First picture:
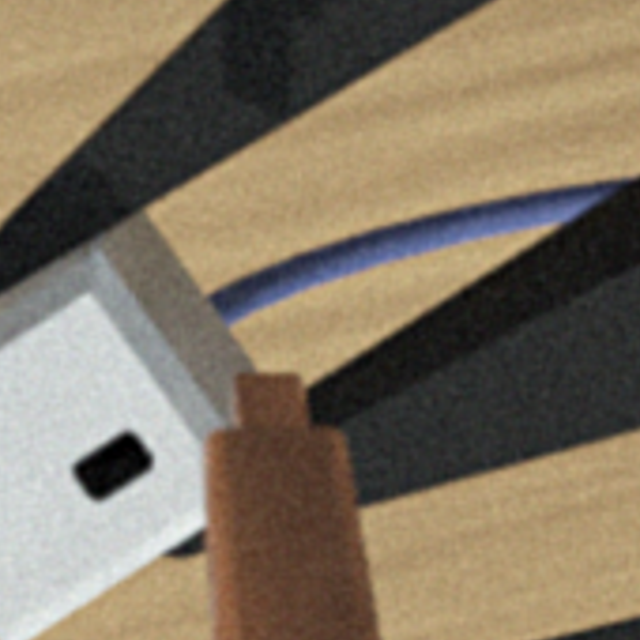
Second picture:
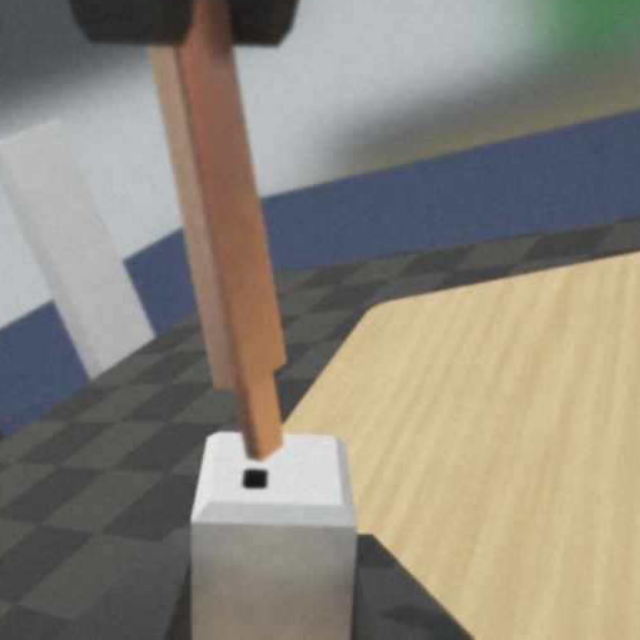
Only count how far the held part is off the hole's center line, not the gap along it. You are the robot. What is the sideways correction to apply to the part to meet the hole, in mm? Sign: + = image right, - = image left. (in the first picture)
-8.1 mm

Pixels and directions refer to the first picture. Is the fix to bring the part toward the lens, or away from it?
Away from the lens, 11.4 mm.

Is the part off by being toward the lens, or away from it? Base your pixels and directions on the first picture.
Toward the lens, 11.4 mm.

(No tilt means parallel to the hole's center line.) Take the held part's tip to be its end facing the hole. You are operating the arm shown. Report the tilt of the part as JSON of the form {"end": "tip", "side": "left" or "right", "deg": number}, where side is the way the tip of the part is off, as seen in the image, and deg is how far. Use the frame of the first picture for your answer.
{"end": "tip", "side": "left", "deg": 8}

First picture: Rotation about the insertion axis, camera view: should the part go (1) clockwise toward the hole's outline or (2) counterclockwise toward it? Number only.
2

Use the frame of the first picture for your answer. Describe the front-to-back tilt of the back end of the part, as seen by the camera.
Leaning away from the camera
